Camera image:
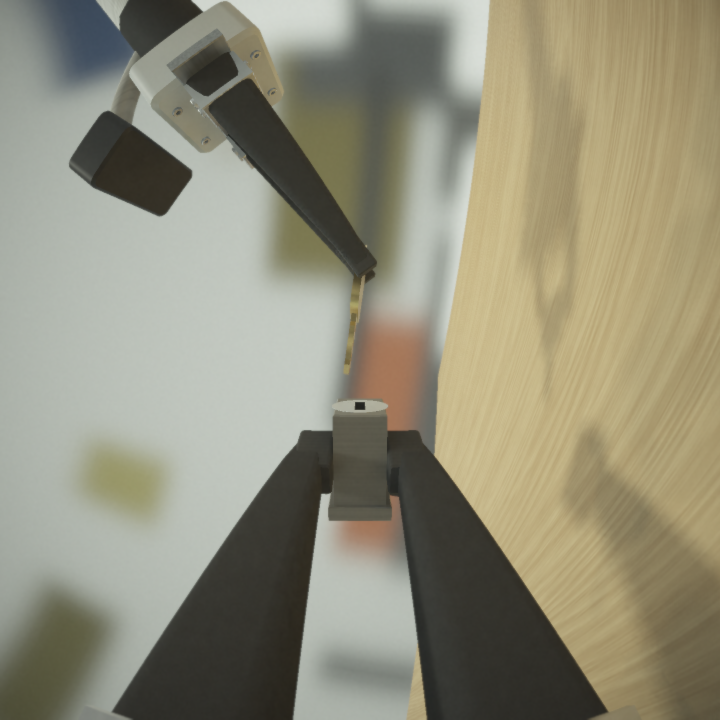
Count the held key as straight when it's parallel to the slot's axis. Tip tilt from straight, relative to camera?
18° toward the camera.
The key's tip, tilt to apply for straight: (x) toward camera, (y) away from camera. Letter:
y
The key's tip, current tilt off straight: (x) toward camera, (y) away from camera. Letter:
x
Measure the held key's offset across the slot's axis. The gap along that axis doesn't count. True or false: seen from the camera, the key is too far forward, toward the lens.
False
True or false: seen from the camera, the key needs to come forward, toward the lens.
True
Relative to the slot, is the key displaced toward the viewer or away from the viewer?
Away from the viewer
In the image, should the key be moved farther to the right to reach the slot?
Yes
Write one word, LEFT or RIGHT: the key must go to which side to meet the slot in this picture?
RIGHT
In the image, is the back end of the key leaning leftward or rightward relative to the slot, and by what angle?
Rightward, 8°
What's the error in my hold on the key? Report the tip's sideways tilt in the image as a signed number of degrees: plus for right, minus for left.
-8°
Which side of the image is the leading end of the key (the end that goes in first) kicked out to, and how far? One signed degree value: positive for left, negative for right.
8°
